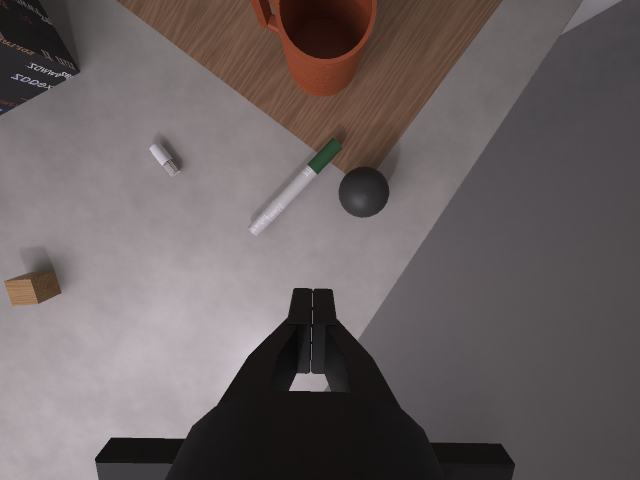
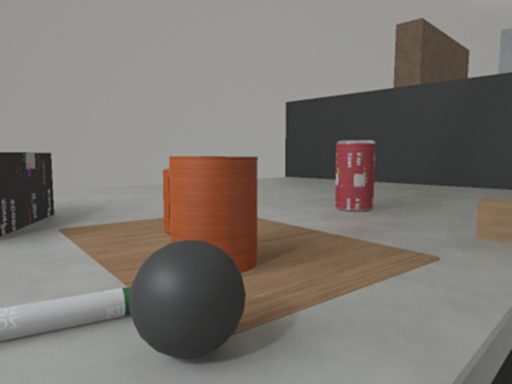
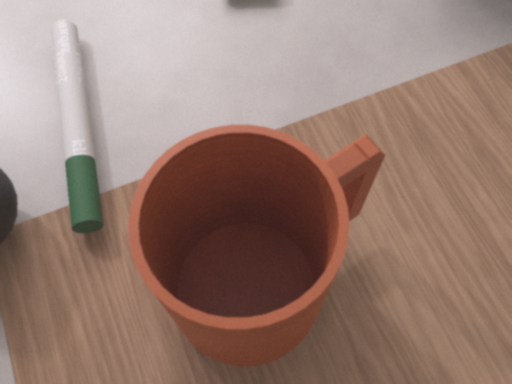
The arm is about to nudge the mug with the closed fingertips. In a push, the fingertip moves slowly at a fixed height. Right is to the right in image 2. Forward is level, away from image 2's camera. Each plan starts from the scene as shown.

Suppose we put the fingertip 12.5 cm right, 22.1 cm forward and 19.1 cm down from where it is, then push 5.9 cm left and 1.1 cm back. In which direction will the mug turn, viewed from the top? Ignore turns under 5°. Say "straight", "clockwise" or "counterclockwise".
counterclockwise

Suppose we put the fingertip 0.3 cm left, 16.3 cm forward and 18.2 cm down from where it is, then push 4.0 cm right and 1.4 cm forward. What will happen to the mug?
It slides along with almost no turn.

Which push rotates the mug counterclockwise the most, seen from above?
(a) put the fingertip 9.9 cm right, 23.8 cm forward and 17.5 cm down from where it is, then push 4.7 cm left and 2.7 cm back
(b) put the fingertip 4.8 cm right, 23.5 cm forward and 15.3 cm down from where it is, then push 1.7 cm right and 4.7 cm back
(a)
